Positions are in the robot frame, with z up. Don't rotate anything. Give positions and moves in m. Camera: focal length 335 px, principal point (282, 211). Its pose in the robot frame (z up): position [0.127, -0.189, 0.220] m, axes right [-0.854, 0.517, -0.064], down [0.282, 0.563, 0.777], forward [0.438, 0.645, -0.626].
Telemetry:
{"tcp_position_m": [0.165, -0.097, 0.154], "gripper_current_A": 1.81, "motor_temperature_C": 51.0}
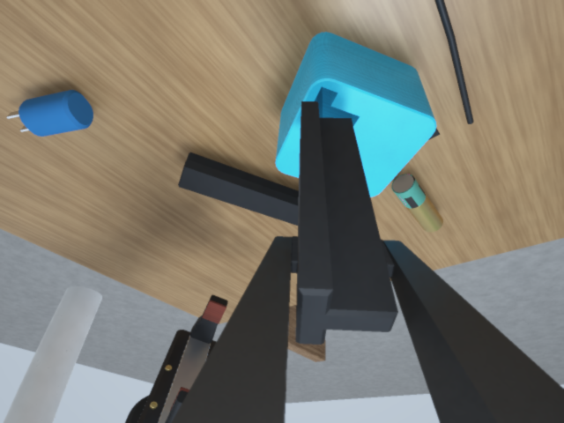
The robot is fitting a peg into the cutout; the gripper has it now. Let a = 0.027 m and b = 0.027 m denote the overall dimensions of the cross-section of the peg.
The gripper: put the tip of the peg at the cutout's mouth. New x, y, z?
[0.162, -0.093, 0.143]
